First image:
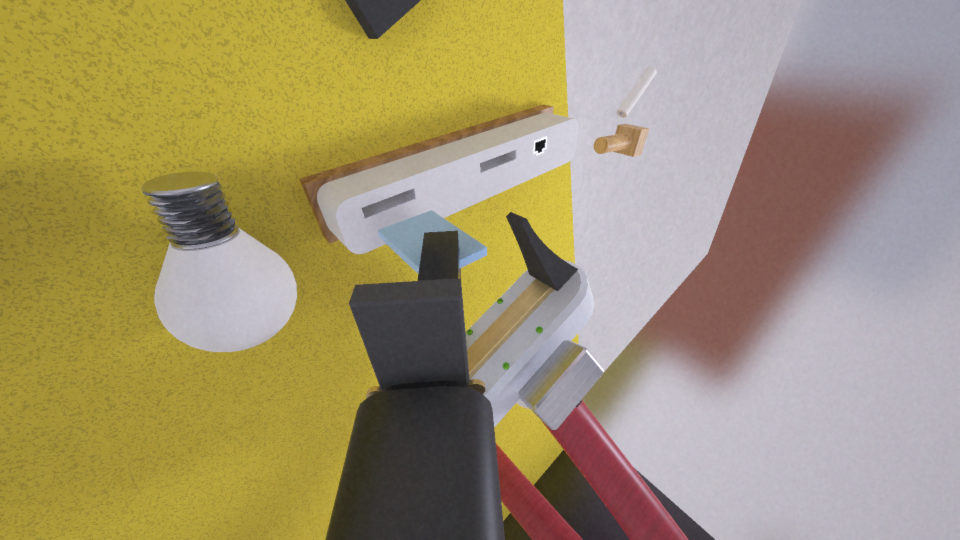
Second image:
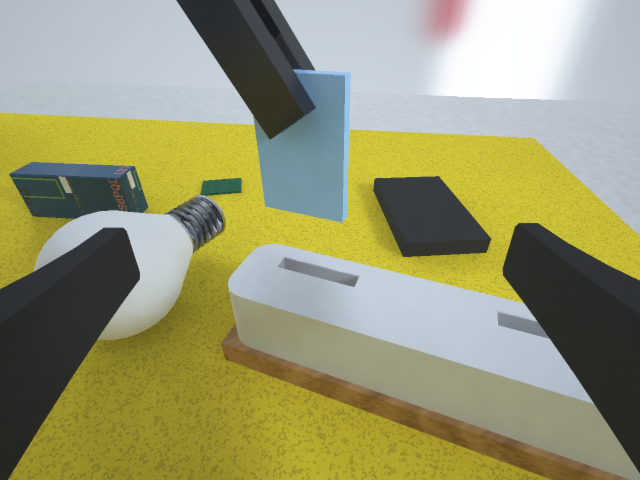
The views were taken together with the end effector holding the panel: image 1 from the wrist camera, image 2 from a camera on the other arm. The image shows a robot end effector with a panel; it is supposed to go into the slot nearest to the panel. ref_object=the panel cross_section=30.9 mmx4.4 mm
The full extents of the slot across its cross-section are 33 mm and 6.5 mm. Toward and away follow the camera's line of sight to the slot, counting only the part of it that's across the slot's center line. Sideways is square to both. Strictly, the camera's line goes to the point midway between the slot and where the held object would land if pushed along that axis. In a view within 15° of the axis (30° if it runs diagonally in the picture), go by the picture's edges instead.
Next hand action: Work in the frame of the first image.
Roll the panel 2 degrees anticlockwise, as seen from its rear end. Move the panel 0.0039 m toward the top of the picture and 0.0032 m further from the camera. Then slide it straight in.
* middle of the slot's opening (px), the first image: (390, 203)
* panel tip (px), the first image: (406, 223)
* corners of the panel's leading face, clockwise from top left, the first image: (377, 229), (431, 210), (432, 217), (379, 237)
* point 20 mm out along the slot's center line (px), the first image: (408, 215)
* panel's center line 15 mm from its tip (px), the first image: (421, 234)
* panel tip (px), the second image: (304, 211)
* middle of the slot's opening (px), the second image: (317, 271)
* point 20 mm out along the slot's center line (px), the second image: (317, 230)
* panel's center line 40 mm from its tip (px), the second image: (298, 96)
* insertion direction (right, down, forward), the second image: [-0.01, 0.82, 0.58]
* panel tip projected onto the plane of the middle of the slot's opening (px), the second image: (306, 267)
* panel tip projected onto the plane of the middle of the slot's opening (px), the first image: (382, 205)

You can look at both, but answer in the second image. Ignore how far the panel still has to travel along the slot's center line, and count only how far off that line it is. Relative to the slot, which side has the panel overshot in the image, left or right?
Left

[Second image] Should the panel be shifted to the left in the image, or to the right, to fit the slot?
It should be shifted to the right.
